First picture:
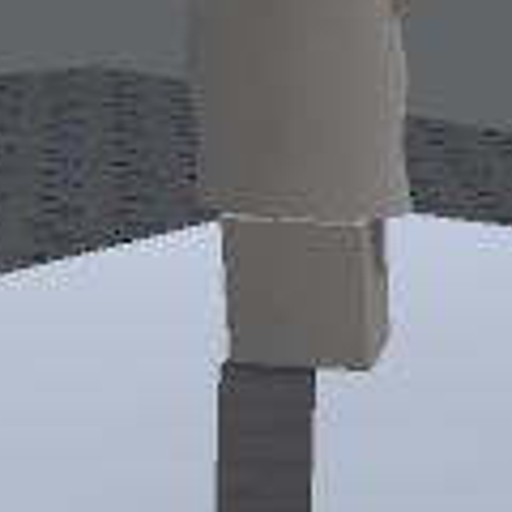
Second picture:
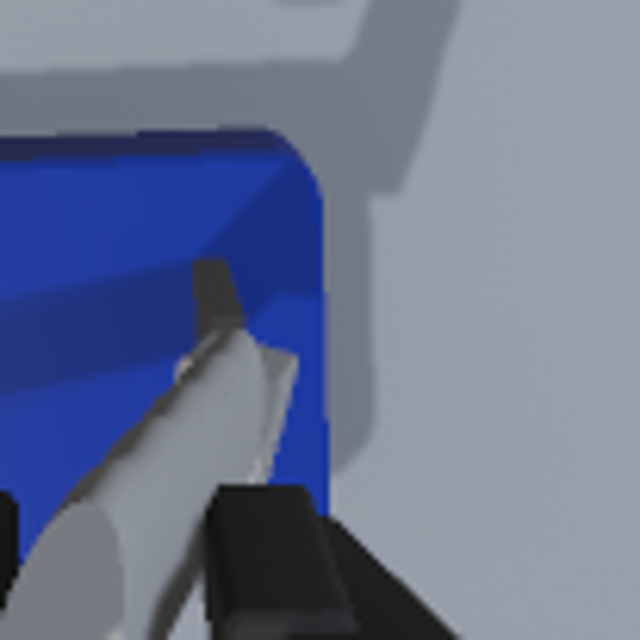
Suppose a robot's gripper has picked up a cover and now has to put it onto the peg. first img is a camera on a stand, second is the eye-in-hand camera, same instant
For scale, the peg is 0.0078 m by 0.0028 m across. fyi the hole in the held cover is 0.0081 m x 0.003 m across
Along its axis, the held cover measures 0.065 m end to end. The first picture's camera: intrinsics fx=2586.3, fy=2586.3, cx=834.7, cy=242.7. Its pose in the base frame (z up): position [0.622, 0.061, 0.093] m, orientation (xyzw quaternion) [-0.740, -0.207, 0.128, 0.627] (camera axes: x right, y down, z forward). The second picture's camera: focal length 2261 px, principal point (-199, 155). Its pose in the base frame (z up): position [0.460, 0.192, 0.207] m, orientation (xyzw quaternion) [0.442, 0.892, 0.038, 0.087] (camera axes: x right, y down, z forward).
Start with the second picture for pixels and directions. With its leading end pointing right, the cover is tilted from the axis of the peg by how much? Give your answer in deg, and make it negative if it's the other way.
11
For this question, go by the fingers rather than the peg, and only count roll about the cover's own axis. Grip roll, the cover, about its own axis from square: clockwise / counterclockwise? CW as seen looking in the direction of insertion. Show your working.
Across its leading end, its midline runs from (188, 406) to (280, 433)
Square in the fingers, that would run from (186, 419) to (282, 420)
So it's rolled about 16° clockwise
=> clockwise
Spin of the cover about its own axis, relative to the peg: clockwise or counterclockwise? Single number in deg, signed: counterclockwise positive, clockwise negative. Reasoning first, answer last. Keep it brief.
Across its leading end, its midline runs from (188, 406) to (280, 433)
Matched to the peg, that would run from (186, 419) to (282, 420)
So it's rolled about 15° clockwise
=> -15
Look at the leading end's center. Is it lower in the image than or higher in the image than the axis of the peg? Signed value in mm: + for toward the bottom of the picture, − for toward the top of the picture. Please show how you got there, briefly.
Leading end at (234, 420), peg at (229, 371)
Gap along the axis ≈ 0.9 mm
Pushed straight on, it lands at (233, 416)
Its miss has a component of 45.3 px toward the bottom of the picture
Scale that way ≈ 13.15 px/mm
Offset = 45.3 / 13.15 = 3.4 mm
=> 3.4
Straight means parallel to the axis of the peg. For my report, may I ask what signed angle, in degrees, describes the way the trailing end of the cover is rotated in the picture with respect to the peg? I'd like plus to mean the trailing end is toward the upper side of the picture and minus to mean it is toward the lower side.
+4°
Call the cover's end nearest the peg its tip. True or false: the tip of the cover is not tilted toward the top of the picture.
True
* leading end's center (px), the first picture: (310, 351)
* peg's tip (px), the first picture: (267, 362)
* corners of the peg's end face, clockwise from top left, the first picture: (225, 358), (310, 360), (310, 365), (224, 364)
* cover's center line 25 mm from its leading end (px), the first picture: (296, 66)
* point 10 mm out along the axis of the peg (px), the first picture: (271, 244)
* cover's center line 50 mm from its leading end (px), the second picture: (109, 589)
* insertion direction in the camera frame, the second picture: [0.12, -0.14, 0.98]
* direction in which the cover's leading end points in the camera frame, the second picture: [0.31, -0.07, 0.95]
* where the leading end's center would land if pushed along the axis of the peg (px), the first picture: (310, 362)
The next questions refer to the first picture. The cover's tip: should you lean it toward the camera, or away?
toward
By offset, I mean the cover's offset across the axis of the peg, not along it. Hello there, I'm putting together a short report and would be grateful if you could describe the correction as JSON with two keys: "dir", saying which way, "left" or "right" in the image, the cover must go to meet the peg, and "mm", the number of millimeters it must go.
{"dir": "left", "mm": 3.5}
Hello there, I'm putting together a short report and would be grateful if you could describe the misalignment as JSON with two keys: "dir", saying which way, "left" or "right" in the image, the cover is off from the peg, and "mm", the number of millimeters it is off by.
{"dir": "right", "mm": 3.5}
